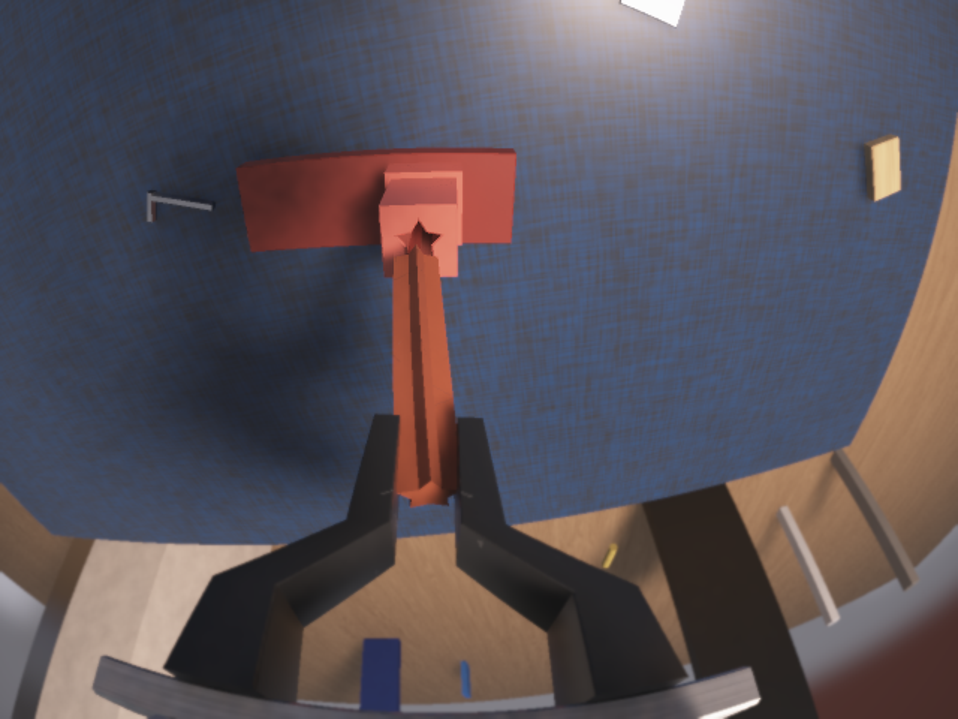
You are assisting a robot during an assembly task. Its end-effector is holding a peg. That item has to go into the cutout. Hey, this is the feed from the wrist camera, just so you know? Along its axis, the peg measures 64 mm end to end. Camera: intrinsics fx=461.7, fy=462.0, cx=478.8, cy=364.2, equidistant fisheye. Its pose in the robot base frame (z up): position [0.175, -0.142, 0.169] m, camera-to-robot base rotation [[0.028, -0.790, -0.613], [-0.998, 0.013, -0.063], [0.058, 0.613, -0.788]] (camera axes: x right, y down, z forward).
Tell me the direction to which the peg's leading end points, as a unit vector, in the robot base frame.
[0.21, 0.08, -0.97]
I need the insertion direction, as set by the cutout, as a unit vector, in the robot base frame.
[0.00, 0.00, -1.00]
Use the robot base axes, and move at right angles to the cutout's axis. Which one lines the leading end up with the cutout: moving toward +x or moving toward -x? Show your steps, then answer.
Move to the right ≈ 0.1 mm, along [-0.17, -0.99, 0.00]
Move further from the camera ≈ -2.6 mm, along [-0.99, 0.17, 0.00]
x: 0.1 × -0.17 + -2.6 × -0.99 = 2.6 mm
So: +x
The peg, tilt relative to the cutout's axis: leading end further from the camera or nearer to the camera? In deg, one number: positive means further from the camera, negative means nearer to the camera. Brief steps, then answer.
Leading end at (415, 262)
50 mm back along its center line: (424, 428)
If it were straight, that would be at (399, 390)
The difference has a component of 39.5 px further from the camera
At about 4.08 px/mm, that's 39.5 / 4.08 = 9.7 mm
Its tail end leans asin(9.7 / 50) = 11° that way, so its leading end points nearer to the camera
So: -11
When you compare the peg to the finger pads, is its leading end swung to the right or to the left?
Left
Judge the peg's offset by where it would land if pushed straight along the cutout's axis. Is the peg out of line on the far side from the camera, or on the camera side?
On the far side from the camera, 2.6 mm.
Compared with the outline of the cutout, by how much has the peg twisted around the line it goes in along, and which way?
Clockwise, 4°.
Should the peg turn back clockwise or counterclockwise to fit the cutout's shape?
counterclockwise
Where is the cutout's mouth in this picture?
(419, 242)
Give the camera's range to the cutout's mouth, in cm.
12.6 cm
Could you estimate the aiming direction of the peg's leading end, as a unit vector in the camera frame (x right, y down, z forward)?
[-0.13, -0.76, 0.64]
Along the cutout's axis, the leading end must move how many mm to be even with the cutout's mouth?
7.3 mm
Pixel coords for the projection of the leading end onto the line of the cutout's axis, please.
(417, 253)
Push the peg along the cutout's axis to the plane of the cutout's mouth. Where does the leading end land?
(417, 251)
